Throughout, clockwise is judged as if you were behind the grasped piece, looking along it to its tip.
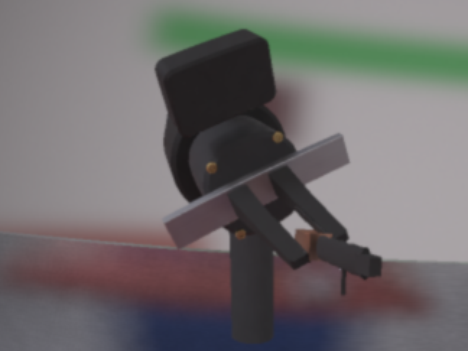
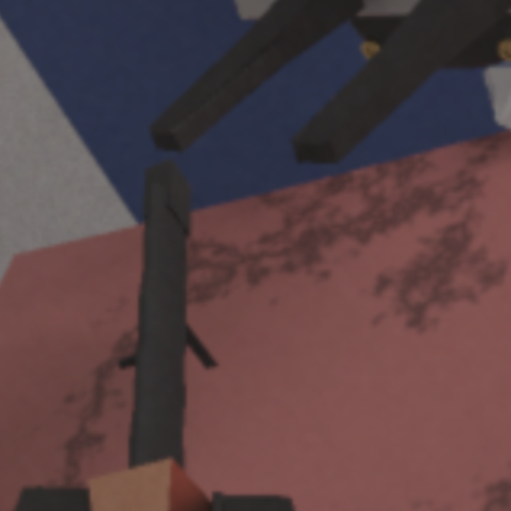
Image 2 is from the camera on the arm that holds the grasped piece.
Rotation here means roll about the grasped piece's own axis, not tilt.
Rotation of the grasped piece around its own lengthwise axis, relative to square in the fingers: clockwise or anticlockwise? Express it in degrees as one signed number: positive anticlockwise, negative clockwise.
+29
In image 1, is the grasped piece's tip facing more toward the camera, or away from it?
toward
